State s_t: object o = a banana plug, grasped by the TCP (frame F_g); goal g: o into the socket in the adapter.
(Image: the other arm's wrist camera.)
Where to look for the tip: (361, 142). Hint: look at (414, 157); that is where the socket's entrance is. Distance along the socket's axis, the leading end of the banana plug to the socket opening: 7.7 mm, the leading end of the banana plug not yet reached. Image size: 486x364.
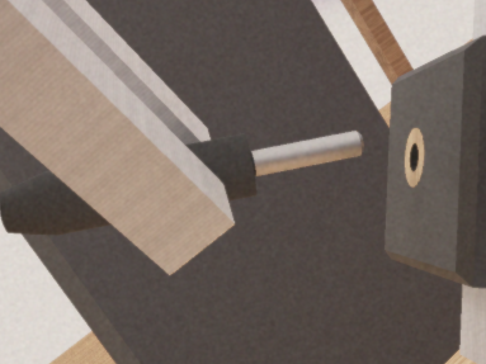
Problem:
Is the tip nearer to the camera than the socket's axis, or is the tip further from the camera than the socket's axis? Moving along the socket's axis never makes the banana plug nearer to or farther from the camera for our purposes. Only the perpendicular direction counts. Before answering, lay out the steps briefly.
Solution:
Tip at (361, 142), socket at (414, 157)
Gap along the axis ≈ 7.7 mm
Pushed straight in, it lands at (408, 144)
Its miss has a component of 6.3 px further from the camera
Scale that way ≈ 1.98 px/mm
Offset = 6.3 / 1.98 = 3.2 mm
Final answer: further
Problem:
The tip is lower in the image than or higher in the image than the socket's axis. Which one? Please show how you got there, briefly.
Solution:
Tip at (361, 142), socket at (414, 157)
Gap along the axis ≈ 7.7 mm
Pushed straight in, it lands at (408, 144)
Its miss has a component of 12.5 px toward the top of the picture
Scale that way ≈ 6.39 px/mm
Offset = 12.5 / 6.39 = 2.0 mm
Final answer: higher
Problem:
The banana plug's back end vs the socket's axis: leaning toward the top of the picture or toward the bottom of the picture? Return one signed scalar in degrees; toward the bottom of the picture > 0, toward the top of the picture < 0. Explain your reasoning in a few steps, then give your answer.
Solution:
Tip at (361, 142)
50 mm back along its center line: (45, 204)
If it were straight, that would be at (38, 127)
The difference has a component of 76.8 px toward the bottom of the picture
At about 6.56 px/mm, that's 76.8 / 6.56 = 11.7 mm
Its back end leans asin(11.7 / 50) = 14° that way, so its tip points toward the top of the picture
Final answer: 14
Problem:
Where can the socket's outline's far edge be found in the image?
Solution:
(409, 157)
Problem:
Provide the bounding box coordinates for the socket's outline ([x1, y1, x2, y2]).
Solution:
[409, 142, 419, 171]
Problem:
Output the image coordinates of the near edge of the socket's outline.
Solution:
(418, 157)
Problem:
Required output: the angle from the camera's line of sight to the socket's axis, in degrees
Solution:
72
